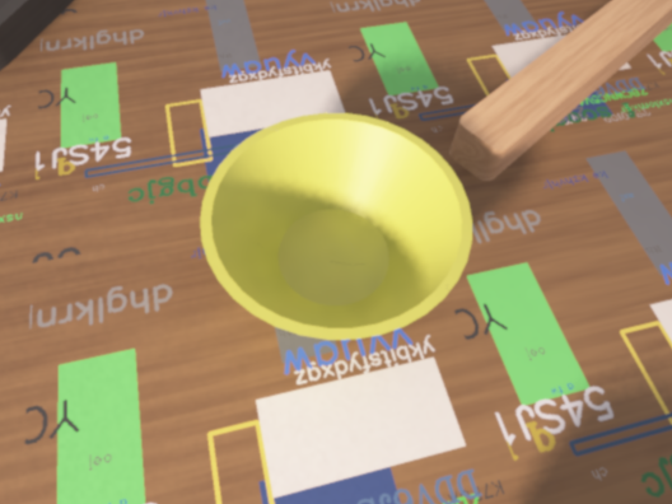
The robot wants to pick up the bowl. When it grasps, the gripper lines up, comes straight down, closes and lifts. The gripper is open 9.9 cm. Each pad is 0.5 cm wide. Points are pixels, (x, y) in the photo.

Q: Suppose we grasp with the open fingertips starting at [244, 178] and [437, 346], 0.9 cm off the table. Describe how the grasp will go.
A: It's held firmly, and lifts cleanly.
